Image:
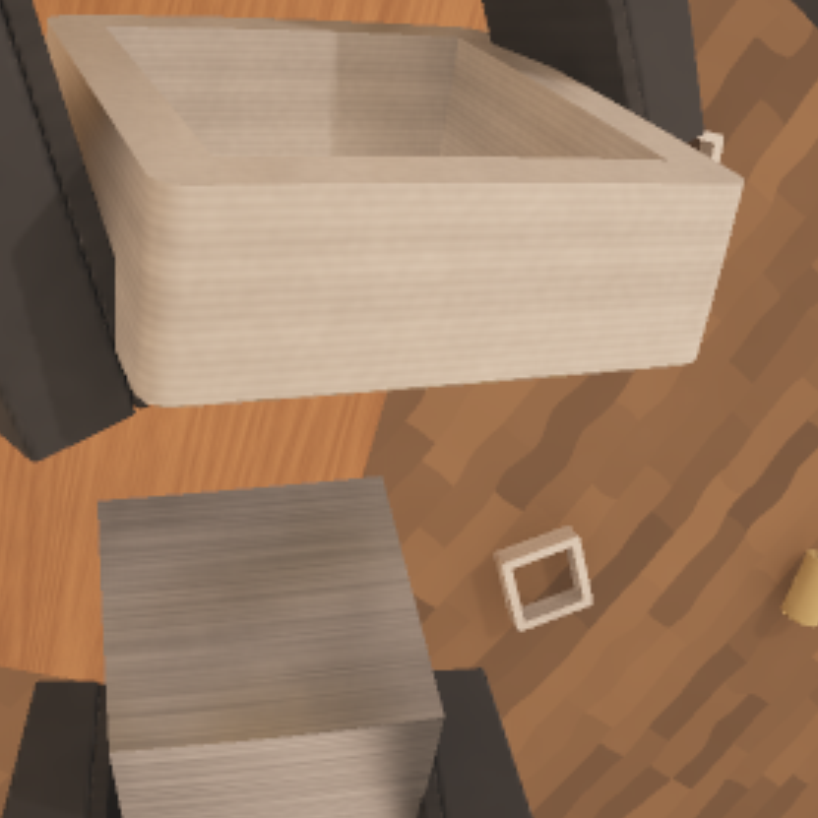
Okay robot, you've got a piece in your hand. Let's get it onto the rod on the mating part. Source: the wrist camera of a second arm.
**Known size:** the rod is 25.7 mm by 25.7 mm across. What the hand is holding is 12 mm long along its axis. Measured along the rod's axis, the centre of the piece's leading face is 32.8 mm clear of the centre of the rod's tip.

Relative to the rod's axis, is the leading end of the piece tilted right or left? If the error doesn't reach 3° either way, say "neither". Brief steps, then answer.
Leading end at (340, 255)
10 mm back along its center line: (360, 108)
If it were straight, that would be at (347, 122)
The difference has a component of 13.9 px right
At about 16.32 px/mm, that's 13.9 / 16.32 = 0.9 mm
Its back end leans asin(0.9 / 10) = 5° that way, so its leading end points left
Answer: Left
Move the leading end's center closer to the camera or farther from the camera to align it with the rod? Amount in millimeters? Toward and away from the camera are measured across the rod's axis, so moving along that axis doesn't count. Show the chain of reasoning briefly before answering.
Leading end at (340, 255), rod at (258, 603)
Gap along the axis ≈ 32.8 mm
Pushed straight on, it lands at (320, 569)
Its miss has a component of 36.9 px farther from the camera
Scale that way ≈ 9.49 px/mm
Offset = 36.9 / 9.49 = 3.9 mm
Answer: Closer, 3.9 mm
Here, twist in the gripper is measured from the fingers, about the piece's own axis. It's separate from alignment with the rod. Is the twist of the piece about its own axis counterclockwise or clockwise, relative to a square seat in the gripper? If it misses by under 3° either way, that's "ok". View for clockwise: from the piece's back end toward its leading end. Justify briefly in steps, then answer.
Across its leading end, its midline runs from (77, 265) to (563, 248)
Square in the fingers, that would run from (102, 298) to (524, 223)
So it's rolled about 16° clockwise
Answer: Clockwise
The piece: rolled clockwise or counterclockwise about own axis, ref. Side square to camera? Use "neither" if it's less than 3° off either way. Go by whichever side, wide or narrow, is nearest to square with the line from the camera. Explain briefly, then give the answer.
Across its leading end, its midline runs from (77, 265) to (563, 248)
Square to the camera, that would run from (82, 220) to (598, 293)
So it's rolled about 25° counterclockwise
Answer: Counterclockwise
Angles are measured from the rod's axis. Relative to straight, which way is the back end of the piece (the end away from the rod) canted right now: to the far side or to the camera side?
Far side
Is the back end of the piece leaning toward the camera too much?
No
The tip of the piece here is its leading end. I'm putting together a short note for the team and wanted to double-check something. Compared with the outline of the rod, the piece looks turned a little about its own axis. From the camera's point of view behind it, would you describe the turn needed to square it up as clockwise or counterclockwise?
Clockwise
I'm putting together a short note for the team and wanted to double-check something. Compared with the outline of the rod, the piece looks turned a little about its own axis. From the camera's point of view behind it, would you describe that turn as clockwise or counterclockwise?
Counterclockwise
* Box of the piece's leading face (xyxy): [37, 164, 705, 413]
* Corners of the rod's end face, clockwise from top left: (97, 500), (381, 475), (444, 717), (109, 752)
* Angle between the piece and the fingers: 22°
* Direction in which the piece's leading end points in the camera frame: [-0.10, 0.88, 0.46]
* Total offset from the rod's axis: 6.4 mm
